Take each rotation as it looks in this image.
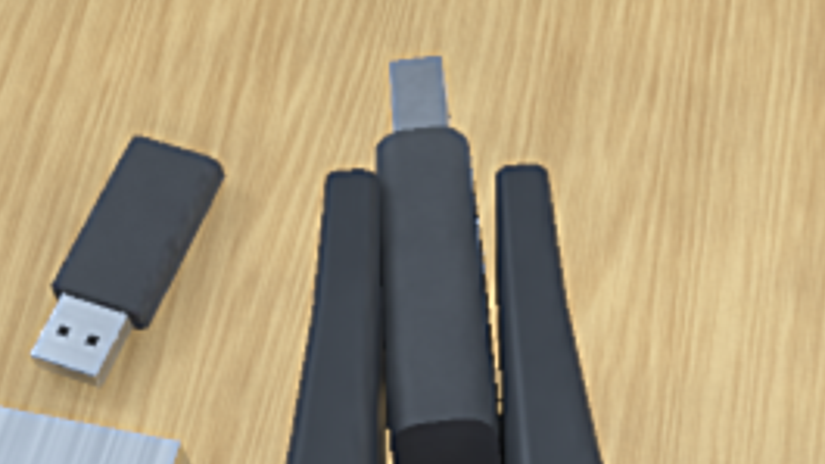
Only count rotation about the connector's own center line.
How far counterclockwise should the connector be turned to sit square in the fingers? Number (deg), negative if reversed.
-4.8
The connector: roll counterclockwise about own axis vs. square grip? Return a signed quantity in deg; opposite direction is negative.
4.8
